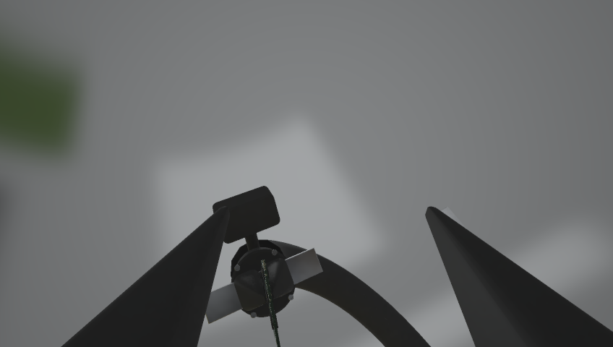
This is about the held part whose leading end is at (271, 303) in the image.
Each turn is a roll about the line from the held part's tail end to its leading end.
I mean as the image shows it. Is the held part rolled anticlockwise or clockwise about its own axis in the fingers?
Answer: clockwise
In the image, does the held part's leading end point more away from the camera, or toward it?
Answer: toward
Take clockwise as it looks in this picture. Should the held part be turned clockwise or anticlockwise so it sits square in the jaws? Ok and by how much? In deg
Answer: 10° anticlockwise
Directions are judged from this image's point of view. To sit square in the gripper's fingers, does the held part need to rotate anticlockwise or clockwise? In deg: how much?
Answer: 10° anticlockwise
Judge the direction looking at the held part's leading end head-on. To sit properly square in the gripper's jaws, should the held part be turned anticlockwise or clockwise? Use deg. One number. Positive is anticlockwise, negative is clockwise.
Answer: +10
